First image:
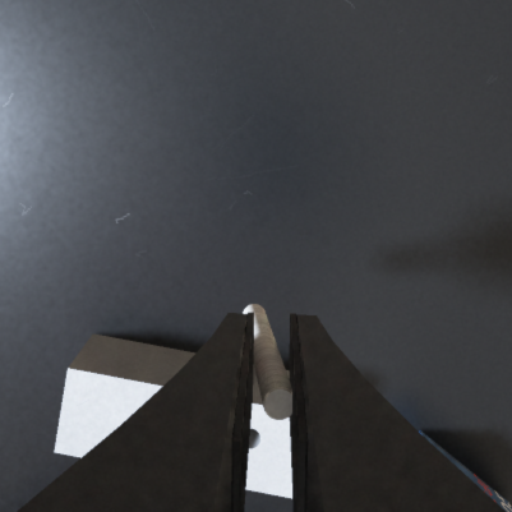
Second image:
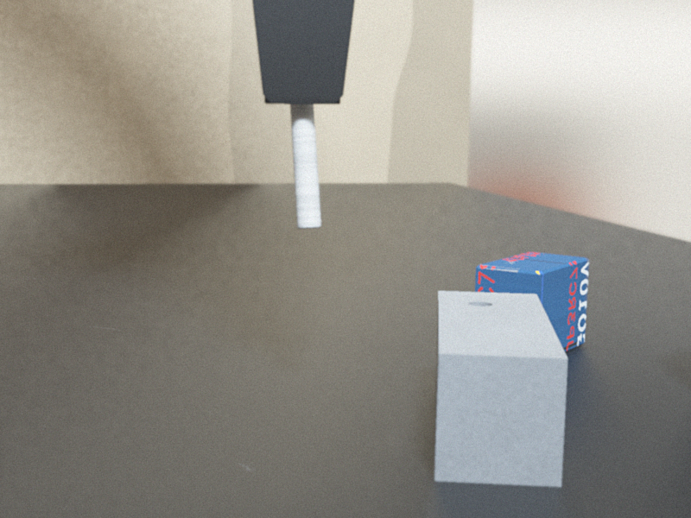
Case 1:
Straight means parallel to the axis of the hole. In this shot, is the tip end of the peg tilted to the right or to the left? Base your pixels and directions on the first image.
It's tilted to the left.
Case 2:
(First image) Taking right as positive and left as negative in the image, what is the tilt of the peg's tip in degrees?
-6°
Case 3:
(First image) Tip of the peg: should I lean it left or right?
Right.
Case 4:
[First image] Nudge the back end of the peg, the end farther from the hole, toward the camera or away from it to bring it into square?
Away from it
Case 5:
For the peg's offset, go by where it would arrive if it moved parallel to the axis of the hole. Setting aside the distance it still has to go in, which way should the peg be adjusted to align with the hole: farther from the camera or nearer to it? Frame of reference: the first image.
Farther
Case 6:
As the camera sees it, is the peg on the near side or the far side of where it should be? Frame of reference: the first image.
the near side
